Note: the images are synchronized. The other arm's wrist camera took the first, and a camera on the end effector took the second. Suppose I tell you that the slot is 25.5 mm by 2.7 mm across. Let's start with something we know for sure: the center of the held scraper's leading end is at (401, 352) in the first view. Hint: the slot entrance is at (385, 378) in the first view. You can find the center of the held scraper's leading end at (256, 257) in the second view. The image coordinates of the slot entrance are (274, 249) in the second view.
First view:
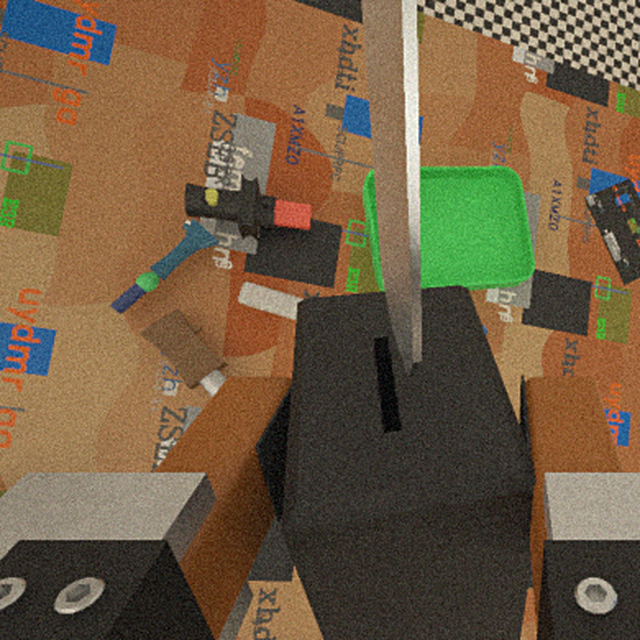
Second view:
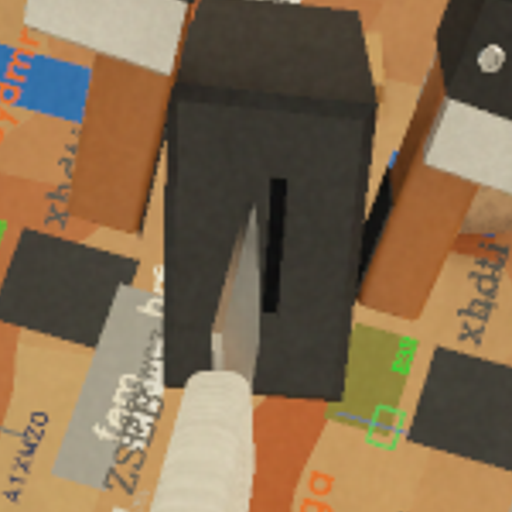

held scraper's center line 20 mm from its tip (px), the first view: (396, 242)
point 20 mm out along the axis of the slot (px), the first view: (372, 274)
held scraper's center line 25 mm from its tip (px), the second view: (246, 305)
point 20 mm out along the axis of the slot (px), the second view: (271, 291)
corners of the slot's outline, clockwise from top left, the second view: (271, 178), (287, 180), (276, 315), (262, 314)
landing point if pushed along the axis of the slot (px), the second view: (257, 247)
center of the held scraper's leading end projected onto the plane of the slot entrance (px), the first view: (404, 376)
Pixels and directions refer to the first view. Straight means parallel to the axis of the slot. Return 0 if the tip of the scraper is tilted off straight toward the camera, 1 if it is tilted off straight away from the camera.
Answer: 1
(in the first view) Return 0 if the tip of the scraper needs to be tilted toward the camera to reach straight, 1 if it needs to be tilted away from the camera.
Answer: 0
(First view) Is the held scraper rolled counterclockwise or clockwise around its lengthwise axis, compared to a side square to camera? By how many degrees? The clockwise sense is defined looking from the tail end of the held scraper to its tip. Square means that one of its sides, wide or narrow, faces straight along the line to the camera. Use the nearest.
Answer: 10 deg counterclockwise
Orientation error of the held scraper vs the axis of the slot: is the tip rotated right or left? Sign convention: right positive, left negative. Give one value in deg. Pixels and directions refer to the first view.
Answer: -2
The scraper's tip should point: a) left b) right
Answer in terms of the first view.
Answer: b
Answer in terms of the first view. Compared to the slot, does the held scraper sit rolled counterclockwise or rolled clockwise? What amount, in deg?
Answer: 6 deg counterclockwise
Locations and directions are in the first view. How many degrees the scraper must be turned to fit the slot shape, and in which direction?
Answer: 6° clockwise
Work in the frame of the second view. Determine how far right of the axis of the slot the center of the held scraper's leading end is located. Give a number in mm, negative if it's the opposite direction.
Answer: -3.1
